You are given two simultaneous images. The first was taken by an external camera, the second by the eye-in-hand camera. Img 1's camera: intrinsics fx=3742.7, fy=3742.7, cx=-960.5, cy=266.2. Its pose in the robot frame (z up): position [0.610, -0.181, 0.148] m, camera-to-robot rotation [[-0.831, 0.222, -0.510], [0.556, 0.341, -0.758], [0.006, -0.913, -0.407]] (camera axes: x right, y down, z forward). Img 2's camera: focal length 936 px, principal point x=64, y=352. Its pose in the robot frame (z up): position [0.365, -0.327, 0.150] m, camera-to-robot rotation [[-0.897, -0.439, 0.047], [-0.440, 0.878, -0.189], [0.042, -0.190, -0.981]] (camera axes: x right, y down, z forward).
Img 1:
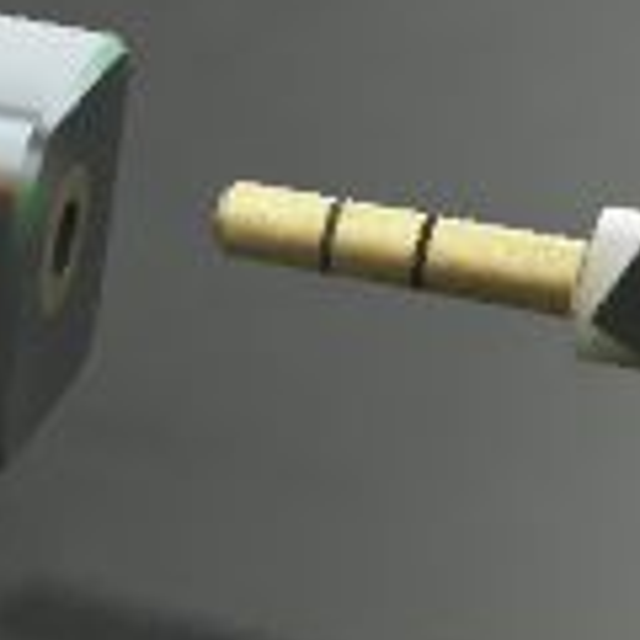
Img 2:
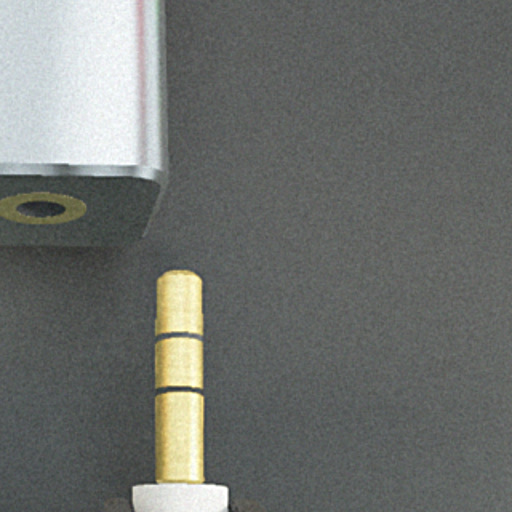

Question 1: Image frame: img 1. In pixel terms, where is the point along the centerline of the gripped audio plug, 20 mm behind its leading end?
x=464, y=260
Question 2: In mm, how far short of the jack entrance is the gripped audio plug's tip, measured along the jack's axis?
8 mm
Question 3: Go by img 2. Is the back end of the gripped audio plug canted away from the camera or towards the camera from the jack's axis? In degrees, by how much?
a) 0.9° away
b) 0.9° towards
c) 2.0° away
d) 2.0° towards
d
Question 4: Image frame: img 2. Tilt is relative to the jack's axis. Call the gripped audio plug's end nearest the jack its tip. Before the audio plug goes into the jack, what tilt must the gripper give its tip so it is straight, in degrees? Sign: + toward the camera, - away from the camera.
+2.0°
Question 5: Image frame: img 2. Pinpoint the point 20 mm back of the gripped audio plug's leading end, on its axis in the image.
x=179, y=414
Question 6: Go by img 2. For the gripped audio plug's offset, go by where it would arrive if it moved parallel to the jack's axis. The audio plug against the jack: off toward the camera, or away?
away
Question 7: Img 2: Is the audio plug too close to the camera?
No.
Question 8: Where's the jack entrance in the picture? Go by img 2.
x=40, y=209
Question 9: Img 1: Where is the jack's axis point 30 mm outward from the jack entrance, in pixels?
x=443, y=318
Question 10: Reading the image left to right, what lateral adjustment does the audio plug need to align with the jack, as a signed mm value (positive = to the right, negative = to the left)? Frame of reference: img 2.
-19 mm
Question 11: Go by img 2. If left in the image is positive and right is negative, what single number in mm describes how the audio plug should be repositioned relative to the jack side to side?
+19 mm
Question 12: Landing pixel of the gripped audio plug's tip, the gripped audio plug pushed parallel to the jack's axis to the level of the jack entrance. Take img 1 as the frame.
x=124, y=196
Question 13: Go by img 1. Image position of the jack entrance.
x=64, y=240
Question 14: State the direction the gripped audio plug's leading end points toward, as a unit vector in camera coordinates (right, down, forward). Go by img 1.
[-0.85, -0.19, 0.49]
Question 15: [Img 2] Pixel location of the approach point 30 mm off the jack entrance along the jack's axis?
x=39, y=424
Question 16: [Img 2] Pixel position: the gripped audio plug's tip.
x=178, y=275
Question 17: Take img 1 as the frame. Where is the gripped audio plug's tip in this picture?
x=221, y=216
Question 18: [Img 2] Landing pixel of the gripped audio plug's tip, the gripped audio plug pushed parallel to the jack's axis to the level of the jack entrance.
x=177, y=218
